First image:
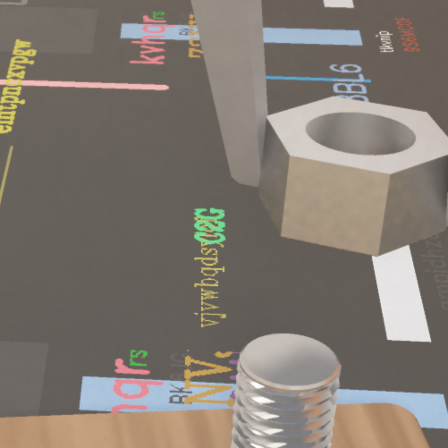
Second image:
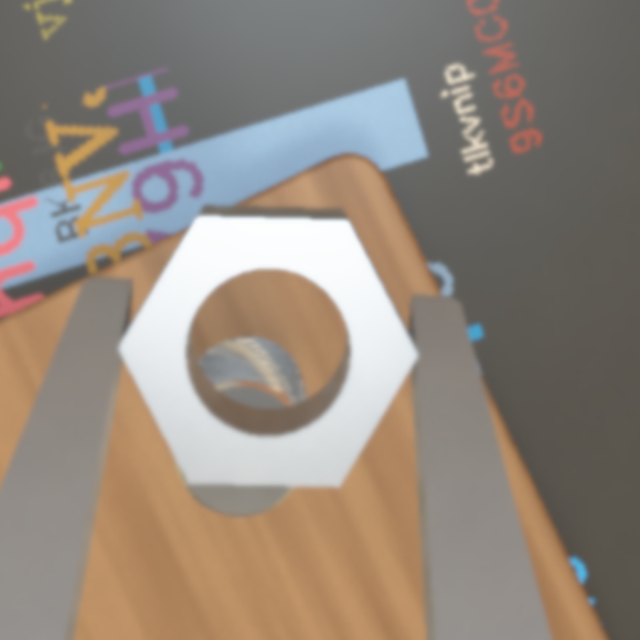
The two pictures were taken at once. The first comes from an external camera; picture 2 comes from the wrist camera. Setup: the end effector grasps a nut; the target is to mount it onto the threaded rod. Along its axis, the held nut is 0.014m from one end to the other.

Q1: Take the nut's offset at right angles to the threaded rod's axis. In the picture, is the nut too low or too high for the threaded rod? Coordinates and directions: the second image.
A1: It's too high in the picture.

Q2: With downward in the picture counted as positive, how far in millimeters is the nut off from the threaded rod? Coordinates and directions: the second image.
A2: -17 mm

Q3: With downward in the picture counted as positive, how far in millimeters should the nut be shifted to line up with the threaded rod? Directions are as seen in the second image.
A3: +17 mm

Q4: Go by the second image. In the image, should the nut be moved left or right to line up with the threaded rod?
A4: Left

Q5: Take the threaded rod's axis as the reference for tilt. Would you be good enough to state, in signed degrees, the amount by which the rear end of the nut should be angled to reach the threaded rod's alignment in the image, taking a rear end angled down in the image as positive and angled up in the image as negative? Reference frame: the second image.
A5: +3°

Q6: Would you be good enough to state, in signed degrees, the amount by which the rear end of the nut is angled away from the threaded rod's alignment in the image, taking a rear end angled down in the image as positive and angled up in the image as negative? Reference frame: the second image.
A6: -3°
